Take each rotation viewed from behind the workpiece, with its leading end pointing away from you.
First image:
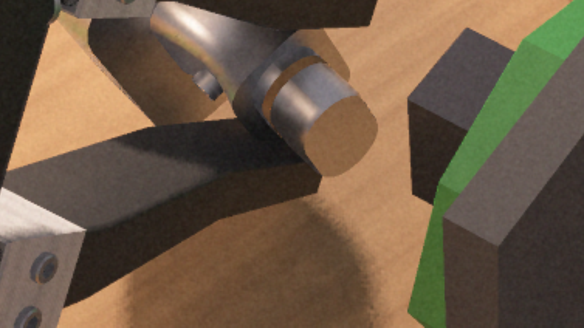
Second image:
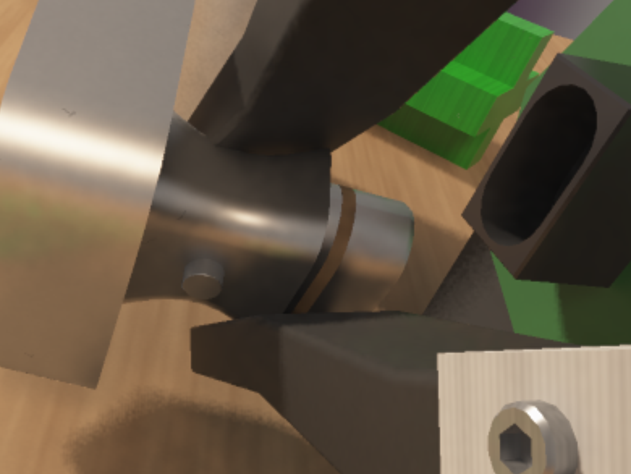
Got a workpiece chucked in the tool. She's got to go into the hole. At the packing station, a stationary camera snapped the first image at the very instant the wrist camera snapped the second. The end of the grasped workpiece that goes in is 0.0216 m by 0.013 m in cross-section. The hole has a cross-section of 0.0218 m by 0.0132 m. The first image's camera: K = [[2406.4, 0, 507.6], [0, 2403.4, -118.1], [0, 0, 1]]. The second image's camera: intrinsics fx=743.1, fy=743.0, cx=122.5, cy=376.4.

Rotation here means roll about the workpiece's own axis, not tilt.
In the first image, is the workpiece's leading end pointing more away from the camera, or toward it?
toward
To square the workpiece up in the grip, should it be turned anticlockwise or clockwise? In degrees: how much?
clockwise, 30.7°
